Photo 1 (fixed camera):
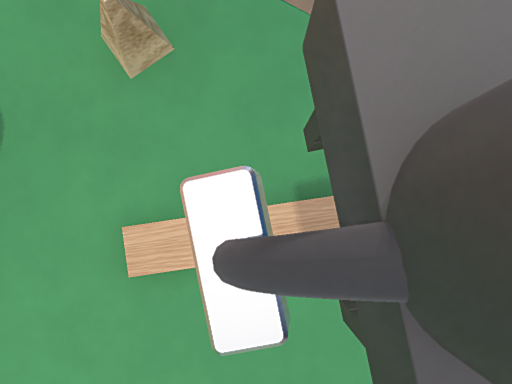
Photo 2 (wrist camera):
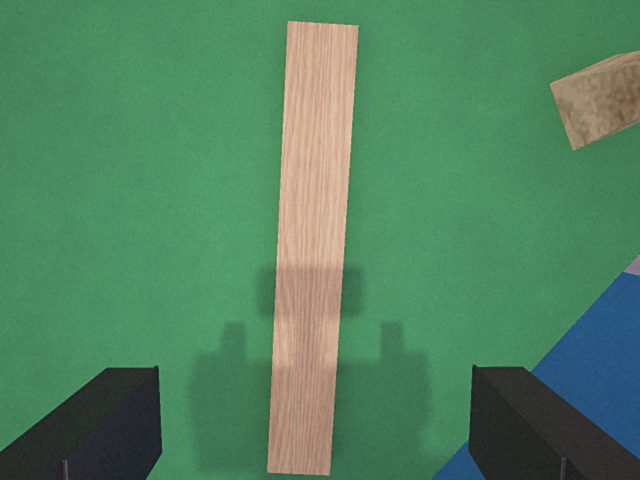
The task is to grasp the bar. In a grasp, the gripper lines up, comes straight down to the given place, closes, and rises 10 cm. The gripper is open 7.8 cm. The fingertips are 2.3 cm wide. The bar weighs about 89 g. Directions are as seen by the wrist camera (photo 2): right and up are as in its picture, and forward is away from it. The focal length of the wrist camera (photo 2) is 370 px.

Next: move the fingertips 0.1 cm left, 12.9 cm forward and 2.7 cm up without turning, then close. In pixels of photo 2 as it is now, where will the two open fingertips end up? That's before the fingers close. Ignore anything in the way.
(251, 266) and (380, 266)

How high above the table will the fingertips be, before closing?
1.2 cm

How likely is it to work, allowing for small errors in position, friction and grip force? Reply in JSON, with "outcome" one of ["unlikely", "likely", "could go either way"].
{"outcome": "could go either way"}
